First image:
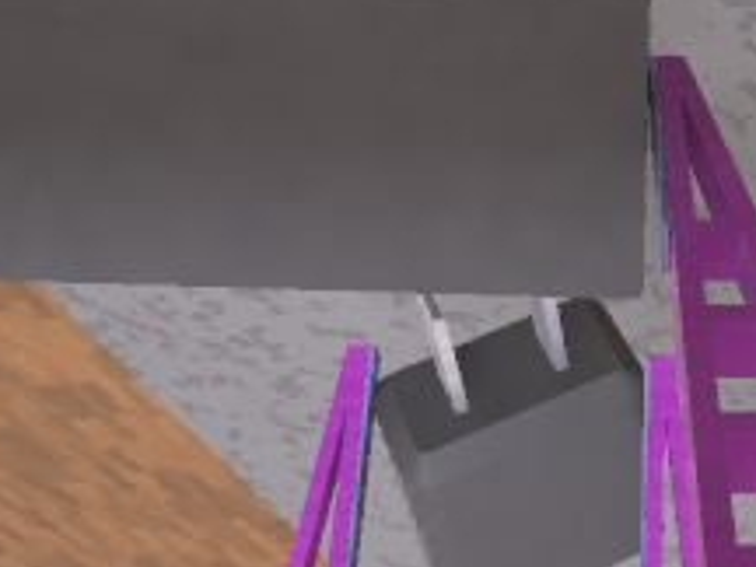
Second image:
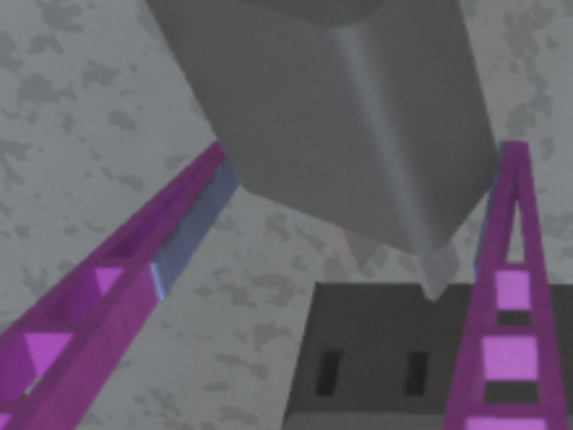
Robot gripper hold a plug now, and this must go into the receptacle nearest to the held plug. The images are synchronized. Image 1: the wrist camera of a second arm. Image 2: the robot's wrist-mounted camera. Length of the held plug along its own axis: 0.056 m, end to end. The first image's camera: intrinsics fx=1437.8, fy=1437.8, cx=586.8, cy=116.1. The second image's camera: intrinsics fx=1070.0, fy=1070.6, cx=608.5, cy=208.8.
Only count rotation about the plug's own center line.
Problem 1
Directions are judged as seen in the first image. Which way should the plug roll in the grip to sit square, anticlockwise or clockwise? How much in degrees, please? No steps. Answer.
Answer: Clockwise, 27°

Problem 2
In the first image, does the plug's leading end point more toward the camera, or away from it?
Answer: Toward

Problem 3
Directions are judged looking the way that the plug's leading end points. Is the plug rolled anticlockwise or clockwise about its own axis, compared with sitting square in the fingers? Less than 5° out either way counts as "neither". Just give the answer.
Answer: Clockwise

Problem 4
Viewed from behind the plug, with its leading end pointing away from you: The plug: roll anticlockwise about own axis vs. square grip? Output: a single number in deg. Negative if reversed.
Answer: -27

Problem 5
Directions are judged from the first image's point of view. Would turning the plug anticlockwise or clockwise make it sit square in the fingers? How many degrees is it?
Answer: Clockwise, 27°
